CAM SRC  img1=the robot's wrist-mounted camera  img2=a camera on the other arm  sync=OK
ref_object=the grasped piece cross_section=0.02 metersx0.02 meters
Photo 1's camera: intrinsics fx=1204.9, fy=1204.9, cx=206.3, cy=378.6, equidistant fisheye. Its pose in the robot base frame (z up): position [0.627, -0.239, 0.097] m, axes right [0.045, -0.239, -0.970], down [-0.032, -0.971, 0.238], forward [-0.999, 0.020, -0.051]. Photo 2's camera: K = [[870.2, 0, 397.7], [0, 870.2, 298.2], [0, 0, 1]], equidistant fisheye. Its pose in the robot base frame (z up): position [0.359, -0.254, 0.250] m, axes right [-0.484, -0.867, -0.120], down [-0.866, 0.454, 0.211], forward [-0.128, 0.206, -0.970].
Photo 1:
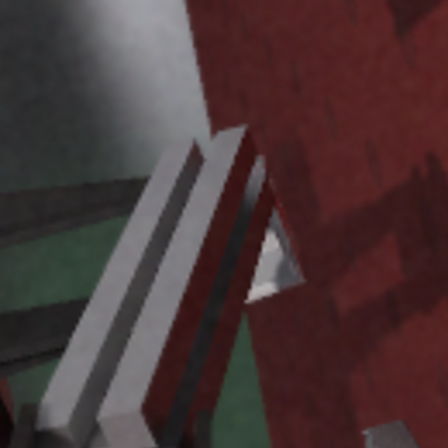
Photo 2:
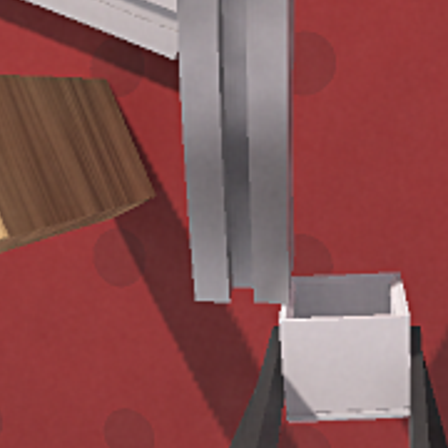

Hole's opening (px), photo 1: (234, 253)
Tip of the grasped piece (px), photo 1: (221, 173)
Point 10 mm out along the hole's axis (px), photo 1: (235, 270)
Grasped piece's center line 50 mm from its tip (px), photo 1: (177, 286)
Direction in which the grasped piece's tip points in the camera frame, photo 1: [0.18, -0.58, 0.79]
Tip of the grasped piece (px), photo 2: (246, 277)
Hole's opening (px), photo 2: (343, 295)
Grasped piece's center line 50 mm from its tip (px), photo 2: (239, 59)
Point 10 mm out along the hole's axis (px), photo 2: (341, 251)
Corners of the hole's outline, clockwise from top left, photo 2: (295, 280), (389, 276), (396, 312), (292, 316)
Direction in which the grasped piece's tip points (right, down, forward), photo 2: [-0.05, 0.83, 0.55]
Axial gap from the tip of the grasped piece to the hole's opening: 3.3 mm
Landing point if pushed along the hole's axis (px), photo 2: (247, 291)
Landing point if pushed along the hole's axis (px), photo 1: (221, 168)
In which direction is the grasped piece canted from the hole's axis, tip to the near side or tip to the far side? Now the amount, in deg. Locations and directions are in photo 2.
Far side, 13°
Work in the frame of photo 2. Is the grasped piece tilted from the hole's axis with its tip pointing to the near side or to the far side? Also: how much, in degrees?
Far side, 13°
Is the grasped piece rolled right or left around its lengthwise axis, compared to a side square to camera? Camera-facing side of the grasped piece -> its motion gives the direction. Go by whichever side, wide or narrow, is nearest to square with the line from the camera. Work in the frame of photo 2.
Left
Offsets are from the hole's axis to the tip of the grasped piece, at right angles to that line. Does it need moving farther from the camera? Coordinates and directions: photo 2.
No.
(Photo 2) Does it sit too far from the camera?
Yes.
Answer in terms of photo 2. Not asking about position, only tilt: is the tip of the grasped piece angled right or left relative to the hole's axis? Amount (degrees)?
Left, 2°
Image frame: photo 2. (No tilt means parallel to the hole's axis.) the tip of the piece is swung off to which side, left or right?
left
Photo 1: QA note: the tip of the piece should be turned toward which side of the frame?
Left
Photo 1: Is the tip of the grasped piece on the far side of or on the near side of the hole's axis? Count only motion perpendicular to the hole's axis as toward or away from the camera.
Near side
